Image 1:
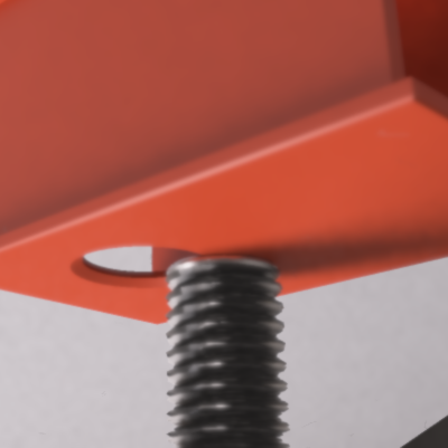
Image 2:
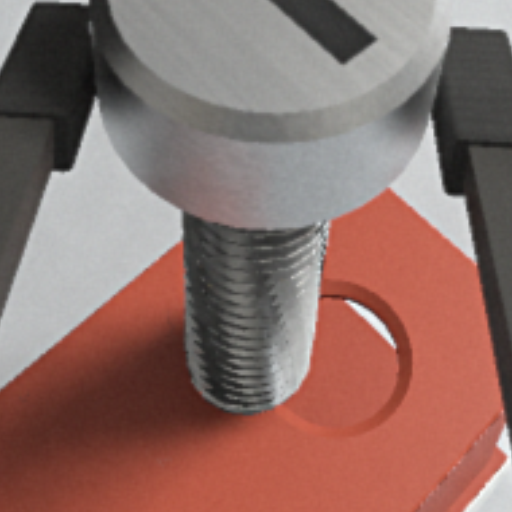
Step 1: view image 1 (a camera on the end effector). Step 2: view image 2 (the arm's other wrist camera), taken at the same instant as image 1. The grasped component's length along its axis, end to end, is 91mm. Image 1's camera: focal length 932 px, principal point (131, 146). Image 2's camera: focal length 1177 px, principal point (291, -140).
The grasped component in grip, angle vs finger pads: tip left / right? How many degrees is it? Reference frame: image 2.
0 deg
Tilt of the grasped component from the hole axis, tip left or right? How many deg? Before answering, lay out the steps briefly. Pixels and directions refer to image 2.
Tip at (247, 353)
50 mm back along its center line: (258, 185)
If it were straight, that would be at (256, 185)
The difference has a component of 2.5 px right
At about 7.82 px/mm, that's 2.5 / 7.82 = 0.3 mm
Its rear end leans asin(0.3 / 50) = 0° that way
Final answer: 0 deg
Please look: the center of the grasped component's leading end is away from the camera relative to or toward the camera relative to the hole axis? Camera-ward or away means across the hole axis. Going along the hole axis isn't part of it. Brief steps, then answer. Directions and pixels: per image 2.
Image 2: tip at (247, 353), hole at (333, 354)
Image 1: tip at (223, 269), hole at (144, 268)
Let g be the gap along the axis, d the offset away from image 2's camera, and s the offset to the right in image 2
s ≈ -13.4 mm
In image 2 it looks -2.4 mm out along the axis: 0.4 g + 0.91 d + 0.08 s = -2.4
In image 1 it looks 0.0 mm out along the axis: 0.96 g + 0.28 d - 0.02 s = 0.0
Solving: g = 0.2 mm, d = -1.5 mm
Final answer: toward
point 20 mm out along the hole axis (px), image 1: (144, 387)
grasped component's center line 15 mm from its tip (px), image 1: (225, 357)
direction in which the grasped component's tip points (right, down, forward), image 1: [0.01, -0.92, 0.40]
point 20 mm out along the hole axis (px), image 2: (342, 296)
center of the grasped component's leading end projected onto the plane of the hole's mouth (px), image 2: (247, 354)
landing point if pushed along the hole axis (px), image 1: (223, 267)
